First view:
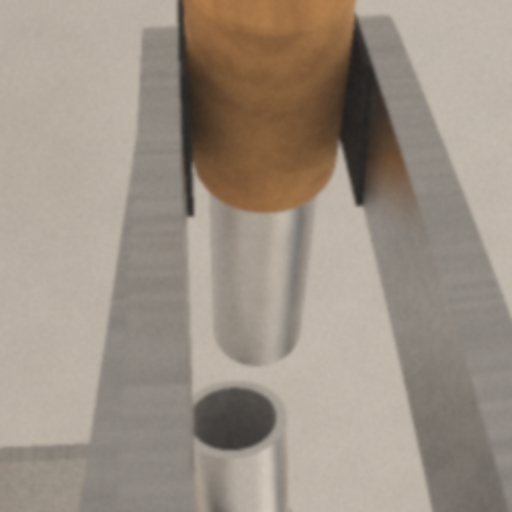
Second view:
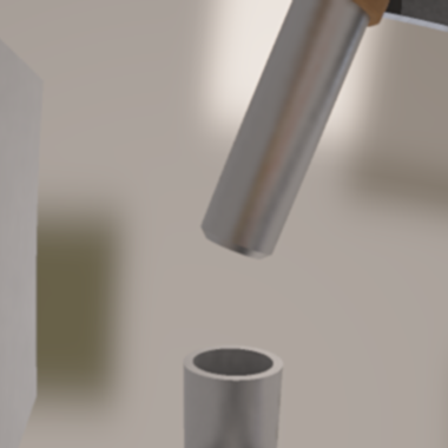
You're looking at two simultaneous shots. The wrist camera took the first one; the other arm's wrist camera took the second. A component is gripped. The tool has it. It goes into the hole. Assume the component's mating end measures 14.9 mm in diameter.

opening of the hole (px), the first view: [232, 418]
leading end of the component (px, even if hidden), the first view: [256, 331]
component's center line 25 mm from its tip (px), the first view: [260, 259]
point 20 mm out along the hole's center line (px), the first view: [227, 342]
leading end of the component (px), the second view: [233, 247]
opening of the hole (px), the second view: [233, 361]
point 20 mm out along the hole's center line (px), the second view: [235, 260]
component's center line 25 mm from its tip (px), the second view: [281, 129]
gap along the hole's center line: 22 mm
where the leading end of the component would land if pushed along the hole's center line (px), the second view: [231, 352]
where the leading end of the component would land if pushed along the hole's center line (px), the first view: [260, 414]

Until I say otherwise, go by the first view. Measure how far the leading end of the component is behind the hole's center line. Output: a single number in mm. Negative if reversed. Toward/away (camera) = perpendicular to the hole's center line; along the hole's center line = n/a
+1

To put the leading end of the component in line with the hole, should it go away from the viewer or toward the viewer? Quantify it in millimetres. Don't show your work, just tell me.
1 mm toward

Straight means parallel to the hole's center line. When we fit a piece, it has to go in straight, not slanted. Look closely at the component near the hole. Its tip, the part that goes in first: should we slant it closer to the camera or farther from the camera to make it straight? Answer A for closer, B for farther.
A

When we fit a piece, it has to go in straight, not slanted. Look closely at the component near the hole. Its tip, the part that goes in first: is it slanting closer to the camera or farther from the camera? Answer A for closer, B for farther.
B

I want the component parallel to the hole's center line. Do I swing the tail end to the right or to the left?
left

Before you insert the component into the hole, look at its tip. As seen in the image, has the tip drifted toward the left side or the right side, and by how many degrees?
The left side, 2 degrees

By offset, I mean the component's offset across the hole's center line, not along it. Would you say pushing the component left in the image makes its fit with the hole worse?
No

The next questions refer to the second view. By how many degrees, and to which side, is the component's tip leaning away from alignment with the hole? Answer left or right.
20 degrees, left

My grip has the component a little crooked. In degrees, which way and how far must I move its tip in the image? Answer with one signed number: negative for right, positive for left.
-20°

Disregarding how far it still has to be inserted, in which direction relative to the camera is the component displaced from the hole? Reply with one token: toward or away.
away

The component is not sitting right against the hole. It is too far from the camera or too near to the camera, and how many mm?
Too far from the camera, by 5 mm.
